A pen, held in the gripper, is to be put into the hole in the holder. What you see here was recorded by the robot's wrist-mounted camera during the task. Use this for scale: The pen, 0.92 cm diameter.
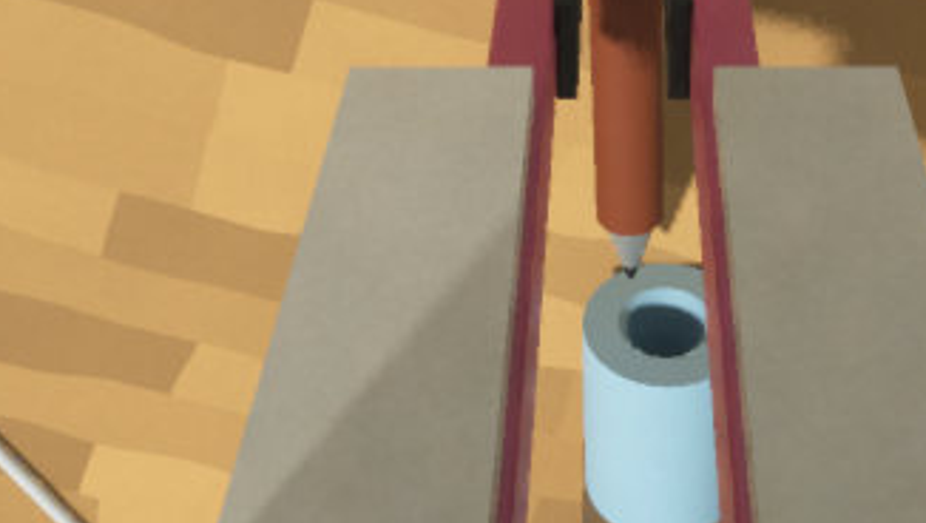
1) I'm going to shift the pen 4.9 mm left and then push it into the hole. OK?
No. That move goes the wrong way. Shift the pen 4.9 mm right. Then slide it straight in.
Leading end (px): [631, 276]
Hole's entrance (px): [665, 322]
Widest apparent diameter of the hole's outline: 79 px
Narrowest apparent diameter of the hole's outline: 59 px
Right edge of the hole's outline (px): [704, 322]
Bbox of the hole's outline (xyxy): [625, 293, 704, 352]
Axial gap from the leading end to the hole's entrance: 7.9 mm
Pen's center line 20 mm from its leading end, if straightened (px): [631, 165]
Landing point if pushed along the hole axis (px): [630, 317]
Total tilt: 2°
